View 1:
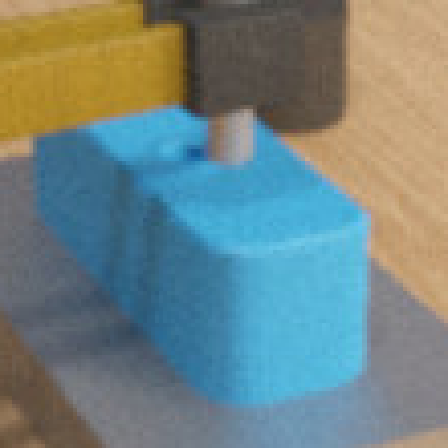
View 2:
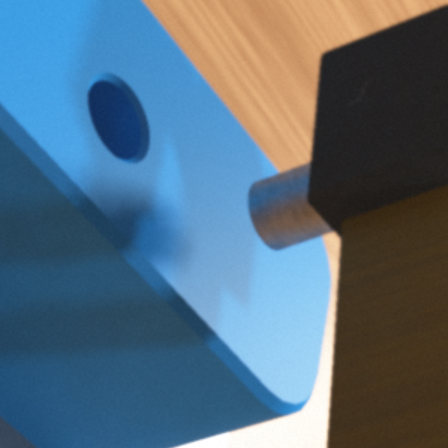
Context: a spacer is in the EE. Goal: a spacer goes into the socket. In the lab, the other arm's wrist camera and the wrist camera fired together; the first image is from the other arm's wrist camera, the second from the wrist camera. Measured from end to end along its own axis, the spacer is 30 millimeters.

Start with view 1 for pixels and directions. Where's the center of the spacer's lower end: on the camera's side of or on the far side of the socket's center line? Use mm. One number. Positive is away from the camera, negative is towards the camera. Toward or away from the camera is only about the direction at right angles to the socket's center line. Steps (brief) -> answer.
View 1: tip at (228, 156), socket at (187, 151)
View 2: tip at (268, 215), socket at (119, 117)
Let g be the gap along the axis, d the offset away from view 1's camera, and s the offset to the right in view 1
s ≈ 7.1 mm
In view 1 it looks -0.8 mm out along the axis: 0.92 g + 0.4 d = -0.8
In view 2 it looks 15.6 mm across the axis (down is positive): -0.99 d - 0.12 s = 15.6
Solving: g = 6.4 mm, d = -16.6 mm
Answer: -16.6
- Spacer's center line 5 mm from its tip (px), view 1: (228, 128)
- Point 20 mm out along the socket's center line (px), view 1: (185, 46)
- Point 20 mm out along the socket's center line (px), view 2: (287, 51)
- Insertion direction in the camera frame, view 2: [-0.89, 0.31, 0.34]
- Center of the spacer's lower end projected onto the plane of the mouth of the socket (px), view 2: (218, 233)
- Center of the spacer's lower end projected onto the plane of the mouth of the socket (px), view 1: (229, 190)
